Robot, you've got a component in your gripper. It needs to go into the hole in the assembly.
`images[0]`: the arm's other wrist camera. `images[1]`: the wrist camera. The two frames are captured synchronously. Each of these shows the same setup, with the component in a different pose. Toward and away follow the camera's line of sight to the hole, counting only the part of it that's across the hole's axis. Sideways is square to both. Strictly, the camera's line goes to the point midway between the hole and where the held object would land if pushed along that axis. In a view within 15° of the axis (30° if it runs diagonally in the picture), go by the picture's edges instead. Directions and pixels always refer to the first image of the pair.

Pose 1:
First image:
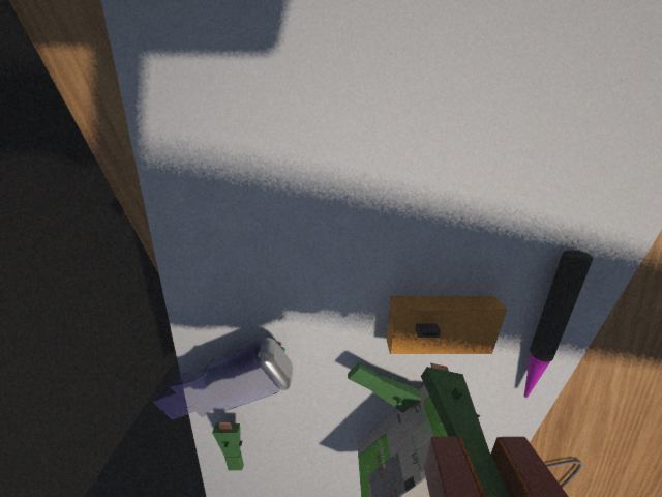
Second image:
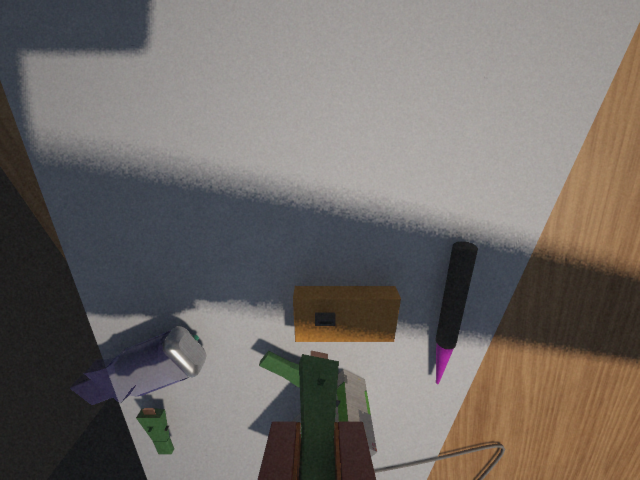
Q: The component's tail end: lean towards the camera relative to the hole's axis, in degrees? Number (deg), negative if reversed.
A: -3

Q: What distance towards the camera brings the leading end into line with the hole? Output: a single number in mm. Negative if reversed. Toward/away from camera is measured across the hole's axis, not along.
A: -2

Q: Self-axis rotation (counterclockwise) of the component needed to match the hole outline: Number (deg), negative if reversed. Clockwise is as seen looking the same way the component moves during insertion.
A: 16

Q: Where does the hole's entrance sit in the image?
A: (429, 334)

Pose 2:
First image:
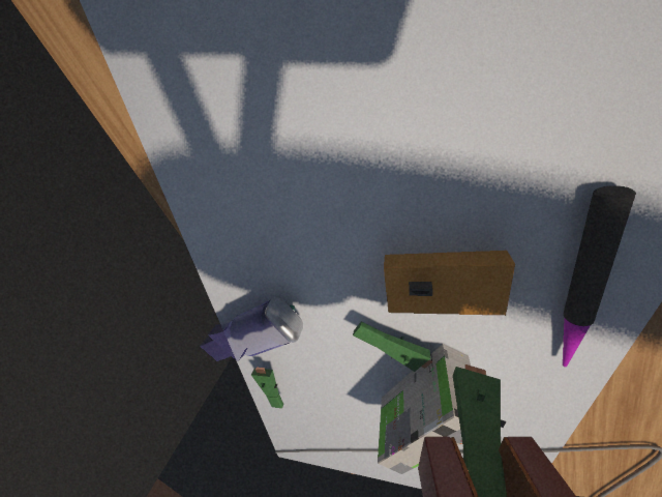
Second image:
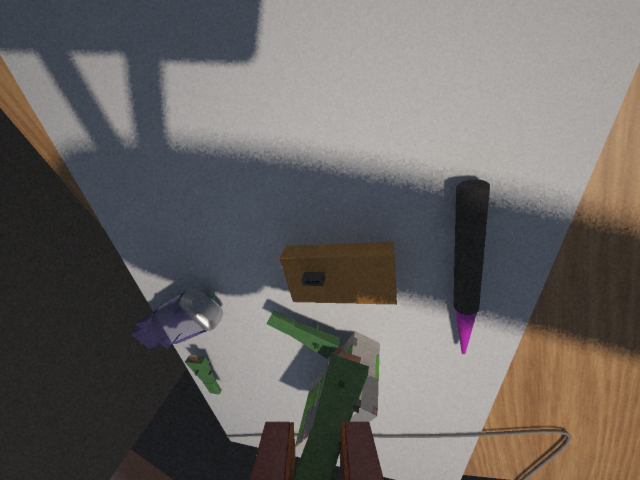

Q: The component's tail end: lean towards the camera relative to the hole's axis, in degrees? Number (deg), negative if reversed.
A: 5

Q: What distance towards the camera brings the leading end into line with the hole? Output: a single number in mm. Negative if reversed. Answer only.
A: 28

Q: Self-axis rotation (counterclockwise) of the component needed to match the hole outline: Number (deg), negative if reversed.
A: 10

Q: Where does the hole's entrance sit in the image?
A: (420, 292)

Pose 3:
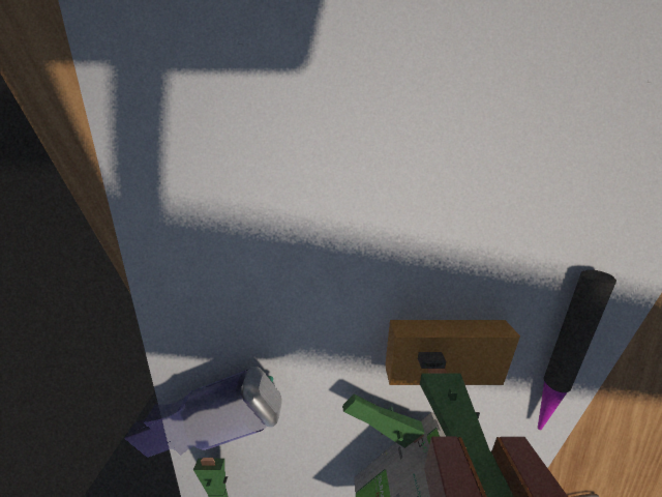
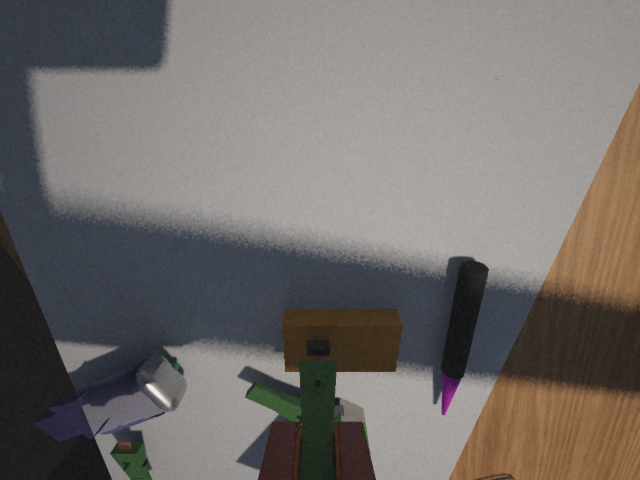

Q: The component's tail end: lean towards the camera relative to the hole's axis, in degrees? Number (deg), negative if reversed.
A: 0

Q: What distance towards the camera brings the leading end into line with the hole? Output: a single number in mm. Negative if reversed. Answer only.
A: 0

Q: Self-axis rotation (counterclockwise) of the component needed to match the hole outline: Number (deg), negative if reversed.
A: 0

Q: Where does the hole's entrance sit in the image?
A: (433, 364)

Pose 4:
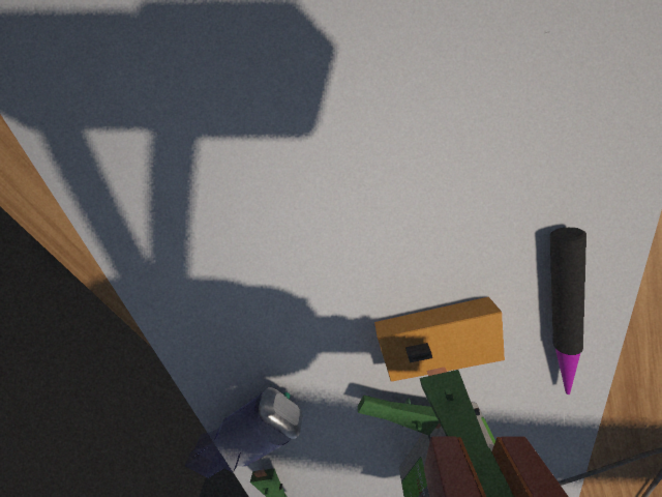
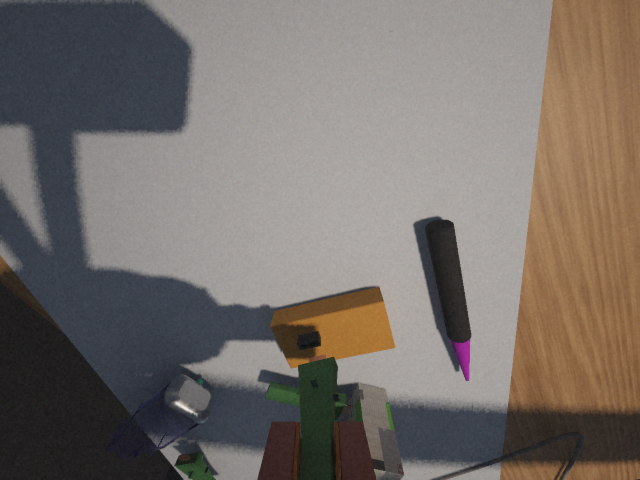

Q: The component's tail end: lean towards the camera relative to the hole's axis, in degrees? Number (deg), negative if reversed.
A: 1

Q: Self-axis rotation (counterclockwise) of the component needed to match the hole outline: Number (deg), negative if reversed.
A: -1

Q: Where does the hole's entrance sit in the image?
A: (420, 357)
